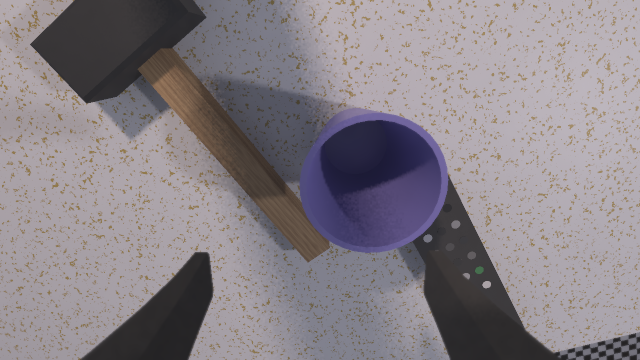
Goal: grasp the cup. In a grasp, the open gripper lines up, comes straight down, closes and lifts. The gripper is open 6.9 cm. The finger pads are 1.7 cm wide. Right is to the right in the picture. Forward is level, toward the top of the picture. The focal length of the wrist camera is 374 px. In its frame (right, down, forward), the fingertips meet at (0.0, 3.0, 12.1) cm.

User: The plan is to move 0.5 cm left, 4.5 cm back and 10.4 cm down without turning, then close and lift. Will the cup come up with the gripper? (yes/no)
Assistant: no

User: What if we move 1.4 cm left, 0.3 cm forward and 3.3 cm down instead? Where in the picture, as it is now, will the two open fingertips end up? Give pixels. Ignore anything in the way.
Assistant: (198, 220) and (369, 219)

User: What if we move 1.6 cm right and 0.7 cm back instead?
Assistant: (262, 290) and (472, 288)

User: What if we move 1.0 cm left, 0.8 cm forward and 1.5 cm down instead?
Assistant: (193, 227) and (387, 226)

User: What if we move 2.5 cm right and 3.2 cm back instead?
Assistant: (292, 352) and (488, 350)

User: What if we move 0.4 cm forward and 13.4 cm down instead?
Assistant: (265, 153) and (370, 152)

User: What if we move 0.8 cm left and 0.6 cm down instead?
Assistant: (190, 263) and (395, 261)
